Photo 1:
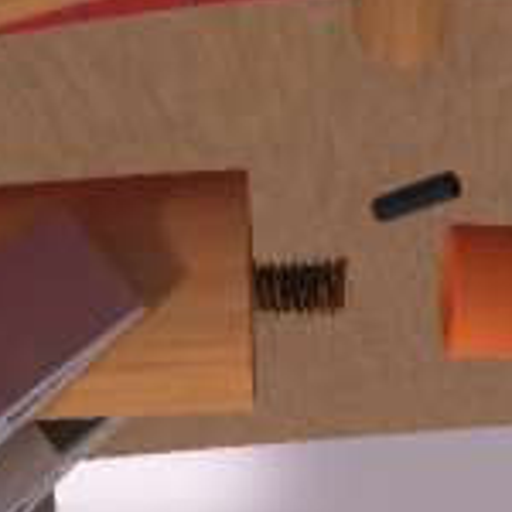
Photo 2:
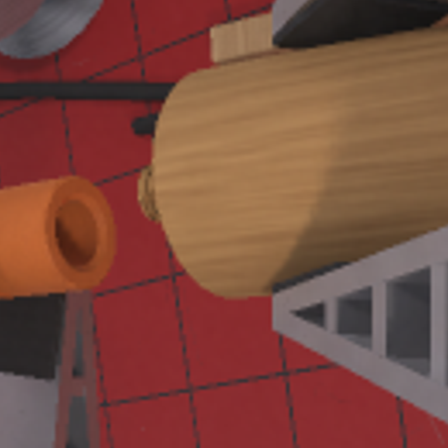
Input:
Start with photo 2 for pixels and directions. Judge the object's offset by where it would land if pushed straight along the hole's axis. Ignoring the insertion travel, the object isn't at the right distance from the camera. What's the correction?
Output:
Bring it closer to the camera.

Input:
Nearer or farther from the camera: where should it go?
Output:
nearer

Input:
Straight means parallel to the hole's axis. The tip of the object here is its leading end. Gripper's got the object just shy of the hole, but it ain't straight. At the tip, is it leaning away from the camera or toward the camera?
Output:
Away

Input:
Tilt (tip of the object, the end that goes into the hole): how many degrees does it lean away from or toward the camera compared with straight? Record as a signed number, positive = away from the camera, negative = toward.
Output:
2°

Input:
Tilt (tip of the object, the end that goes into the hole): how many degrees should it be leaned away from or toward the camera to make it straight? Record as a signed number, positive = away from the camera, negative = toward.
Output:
-2°

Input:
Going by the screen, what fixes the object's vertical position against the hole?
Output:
Bring it lower

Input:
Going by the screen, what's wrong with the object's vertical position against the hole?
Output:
It's high
